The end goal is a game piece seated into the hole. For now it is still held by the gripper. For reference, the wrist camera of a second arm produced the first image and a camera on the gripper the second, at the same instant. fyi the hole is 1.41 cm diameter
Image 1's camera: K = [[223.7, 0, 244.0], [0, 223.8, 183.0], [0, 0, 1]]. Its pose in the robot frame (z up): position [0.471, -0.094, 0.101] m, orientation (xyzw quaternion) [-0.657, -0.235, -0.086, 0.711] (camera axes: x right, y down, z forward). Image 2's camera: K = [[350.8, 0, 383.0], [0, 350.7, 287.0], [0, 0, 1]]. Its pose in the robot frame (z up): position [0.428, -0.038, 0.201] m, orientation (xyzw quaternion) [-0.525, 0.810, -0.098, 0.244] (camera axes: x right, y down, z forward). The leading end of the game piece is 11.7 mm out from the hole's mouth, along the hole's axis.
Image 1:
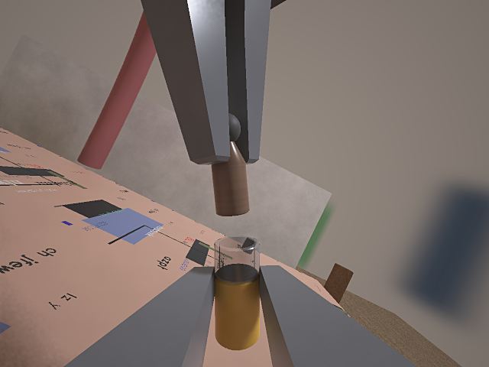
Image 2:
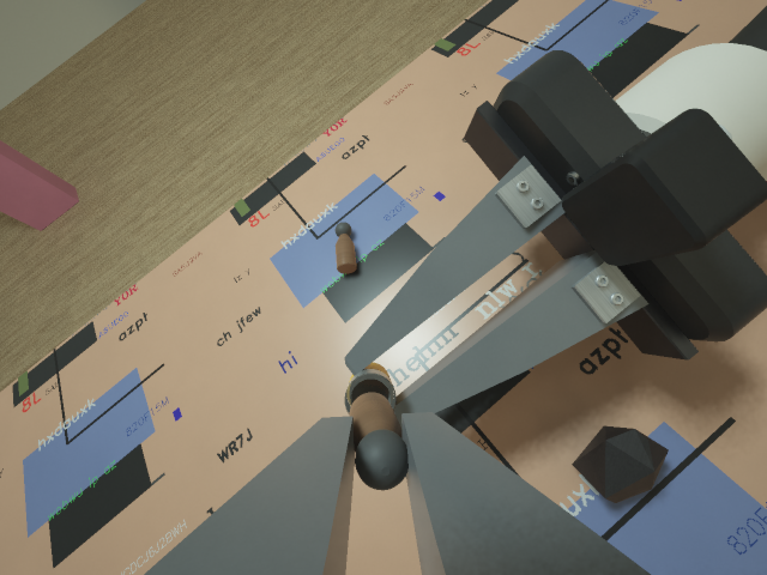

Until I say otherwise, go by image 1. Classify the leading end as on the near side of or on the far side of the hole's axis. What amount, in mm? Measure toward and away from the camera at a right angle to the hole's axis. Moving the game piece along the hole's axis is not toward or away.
far side, 1.1 mm
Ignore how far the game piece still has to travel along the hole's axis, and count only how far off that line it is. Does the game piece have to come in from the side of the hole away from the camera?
Yes
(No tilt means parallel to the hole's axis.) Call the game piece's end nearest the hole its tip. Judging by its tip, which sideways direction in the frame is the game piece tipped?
Right
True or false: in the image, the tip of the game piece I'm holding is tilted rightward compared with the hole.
True
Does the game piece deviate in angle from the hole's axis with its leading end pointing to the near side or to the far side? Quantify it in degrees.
far side, 1°
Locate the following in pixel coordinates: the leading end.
(233, 212)
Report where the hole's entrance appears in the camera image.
(237, 242)
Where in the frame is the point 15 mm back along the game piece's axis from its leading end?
(229, 175)
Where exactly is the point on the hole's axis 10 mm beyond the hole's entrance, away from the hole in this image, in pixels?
(236, 217)
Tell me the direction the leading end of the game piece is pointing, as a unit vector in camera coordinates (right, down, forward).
[0.09, 0.99, 0.08]
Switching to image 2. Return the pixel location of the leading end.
(370, 413)
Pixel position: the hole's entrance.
(370, 399)
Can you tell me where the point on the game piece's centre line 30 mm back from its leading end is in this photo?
(380, 453)
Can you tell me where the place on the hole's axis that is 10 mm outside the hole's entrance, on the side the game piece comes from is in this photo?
(370, 406)
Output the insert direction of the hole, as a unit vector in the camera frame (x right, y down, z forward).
[-0.04, 0.11, 0.99]
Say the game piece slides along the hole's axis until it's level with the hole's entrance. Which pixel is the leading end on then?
(370, 405)
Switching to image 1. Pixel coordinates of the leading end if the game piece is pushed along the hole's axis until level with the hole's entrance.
(233, 241)
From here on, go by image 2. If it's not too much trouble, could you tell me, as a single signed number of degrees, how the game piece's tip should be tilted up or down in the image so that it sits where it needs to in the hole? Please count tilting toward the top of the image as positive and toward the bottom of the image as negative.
-3°
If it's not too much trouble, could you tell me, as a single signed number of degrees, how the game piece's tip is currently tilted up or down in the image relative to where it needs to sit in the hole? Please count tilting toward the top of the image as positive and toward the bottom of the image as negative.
+3°
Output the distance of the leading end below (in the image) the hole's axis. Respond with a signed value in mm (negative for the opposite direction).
1.9
